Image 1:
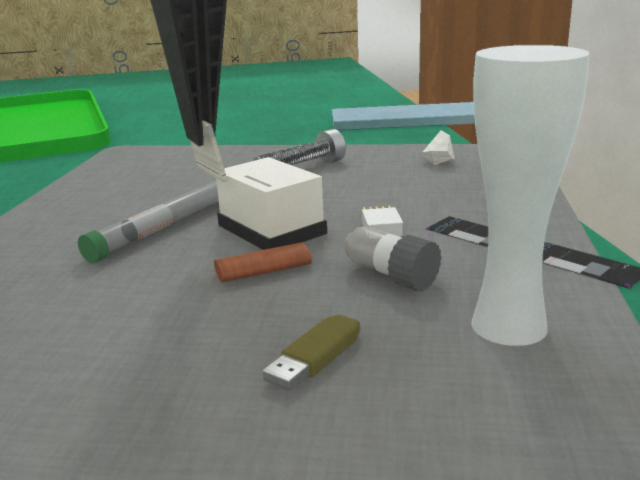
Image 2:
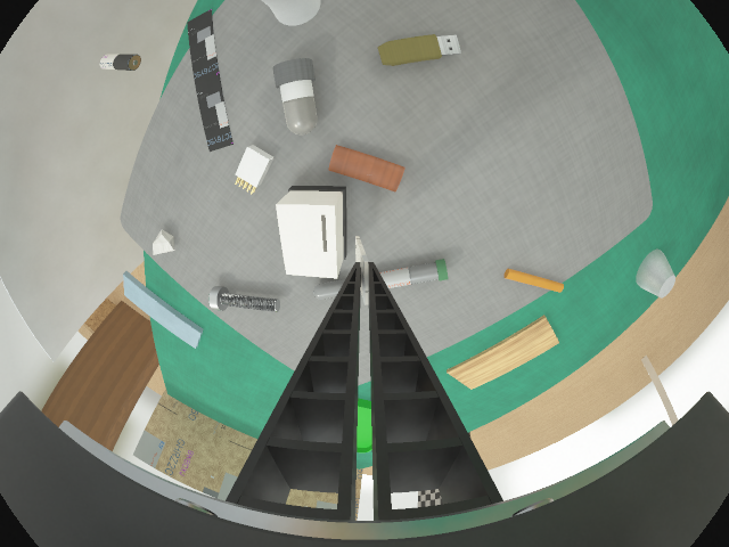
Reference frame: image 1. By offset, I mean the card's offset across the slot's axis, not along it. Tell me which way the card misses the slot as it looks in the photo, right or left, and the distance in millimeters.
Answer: Left, 22.3 millimeters
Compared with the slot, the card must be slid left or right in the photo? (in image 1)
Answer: Right
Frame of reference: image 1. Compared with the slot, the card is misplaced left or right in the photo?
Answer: Left
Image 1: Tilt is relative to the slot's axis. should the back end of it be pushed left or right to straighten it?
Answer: right
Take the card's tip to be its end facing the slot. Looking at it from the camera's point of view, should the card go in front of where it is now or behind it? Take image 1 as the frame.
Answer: behind
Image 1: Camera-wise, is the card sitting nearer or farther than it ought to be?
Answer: nearer
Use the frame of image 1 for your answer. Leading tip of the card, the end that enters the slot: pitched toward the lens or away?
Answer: Away
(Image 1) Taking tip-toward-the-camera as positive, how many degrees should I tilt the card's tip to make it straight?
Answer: 13 degrees
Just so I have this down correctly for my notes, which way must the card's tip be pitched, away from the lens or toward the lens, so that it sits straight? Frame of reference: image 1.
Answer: Toward
